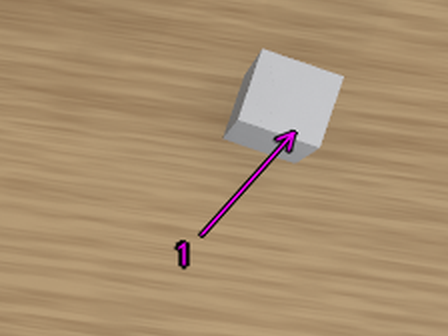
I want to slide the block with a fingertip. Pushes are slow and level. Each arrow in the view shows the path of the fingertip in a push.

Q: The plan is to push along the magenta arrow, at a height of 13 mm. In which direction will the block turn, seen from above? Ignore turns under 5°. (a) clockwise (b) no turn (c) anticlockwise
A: c
